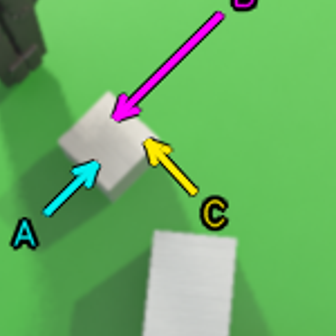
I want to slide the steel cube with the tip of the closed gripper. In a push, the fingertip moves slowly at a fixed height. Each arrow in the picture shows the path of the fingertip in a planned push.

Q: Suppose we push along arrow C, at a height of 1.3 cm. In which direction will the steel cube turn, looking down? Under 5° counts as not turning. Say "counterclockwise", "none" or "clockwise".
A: counterclockwise
